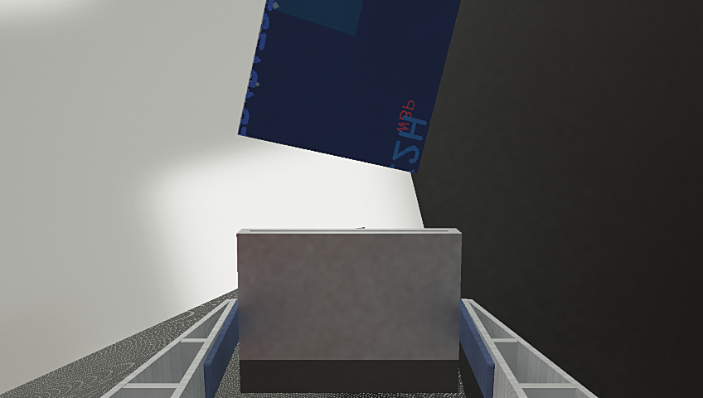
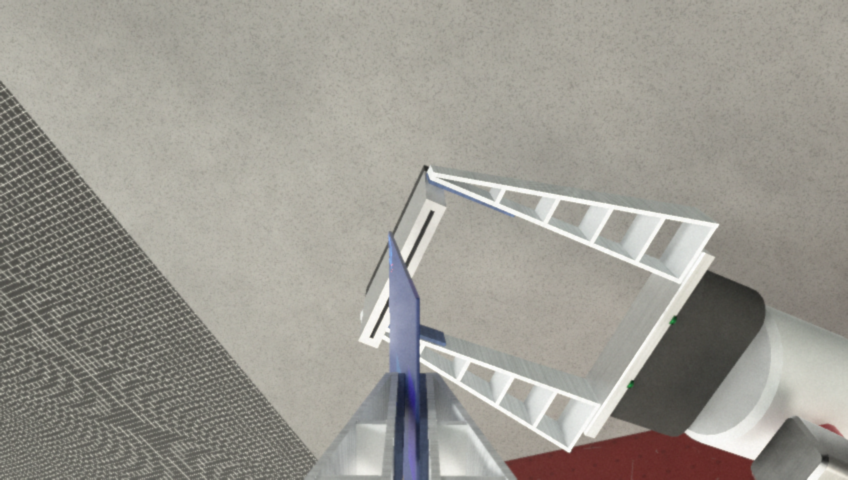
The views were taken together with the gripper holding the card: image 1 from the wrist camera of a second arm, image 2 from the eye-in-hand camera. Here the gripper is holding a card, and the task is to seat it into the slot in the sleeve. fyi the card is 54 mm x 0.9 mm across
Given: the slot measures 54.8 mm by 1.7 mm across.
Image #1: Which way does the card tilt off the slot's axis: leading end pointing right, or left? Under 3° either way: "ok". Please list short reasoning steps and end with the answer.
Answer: Leading end at (333, 155)
30 mm back along its center line: (359, 46)
If it were straight, that would be at (333, 43)
The difference has a component of 25.8 px right
At about 3.73 px/mm, that's 25.8 / 3.73 = 6.9 mm
Its rear end leans asin(6.9 / 30) = 13° that way, so its leading end points left
=> Left
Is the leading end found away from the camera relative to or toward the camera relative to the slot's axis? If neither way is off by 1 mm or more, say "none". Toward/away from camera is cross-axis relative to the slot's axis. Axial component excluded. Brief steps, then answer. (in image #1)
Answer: Image #1: leading end at (333, 155), slot at (349, 230)
Image #2: leading end at (390, 312), slot at (400, 276)
Let g be the gap along the axis, d the offset away from image #1's camera, and s the offset to the right in image #1
s ≈ -4.2 mm
In image #1 it looks 20.6 mm out along the axis: 0.98 g + 0.18 d = 20.6
In image #2 it looks -2.9 mm across the axis (right is positive): -0.93 d + 0.36 s = -2.9
Solving: g = 20.7 mm, d = 1.5 mm
=> Away
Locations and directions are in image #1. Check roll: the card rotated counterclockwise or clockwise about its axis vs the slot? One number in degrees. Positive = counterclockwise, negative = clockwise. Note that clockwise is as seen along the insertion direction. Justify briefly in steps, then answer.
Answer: Across its leading end, its midline runs from (242, 135) to (412, 172)
Matched to the slot, that would run from (242, 134) to (424, 177)
So it's rolled about 24° counterclockwise
=> 24
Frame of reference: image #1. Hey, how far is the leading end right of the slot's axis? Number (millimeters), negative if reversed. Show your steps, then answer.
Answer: Leading end at (333, 155), slot at (349, 230)
Gap along the axis ≈ 20.6 mm
Pushed straight in, it lands at (334, 229)
Its miss has a component of 15.0 px left
Scale that way ≈ 3.61 px/mm
Offset = 15.0 / 3.61 = 4.2 mm
=> -4.2
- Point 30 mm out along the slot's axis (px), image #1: (349, 121)
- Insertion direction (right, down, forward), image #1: [0.00, 0.99, 0.11]
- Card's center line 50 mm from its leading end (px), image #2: (403, 366)
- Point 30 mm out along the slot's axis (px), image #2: (399, 317)
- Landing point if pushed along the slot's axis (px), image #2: (392, 285)
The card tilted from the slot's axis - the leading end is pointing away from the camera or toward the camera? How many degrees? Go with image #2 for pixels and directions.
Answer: Away, 12°
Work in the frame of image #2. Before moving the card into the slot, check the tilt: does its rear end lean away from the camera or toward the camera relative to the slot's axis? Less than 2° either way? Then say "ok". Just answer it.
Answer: Toward
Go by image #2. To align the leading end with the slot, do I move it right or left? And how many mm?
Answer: Right, 2.9 mm
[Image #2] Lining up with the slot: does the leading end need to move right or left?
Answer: Right
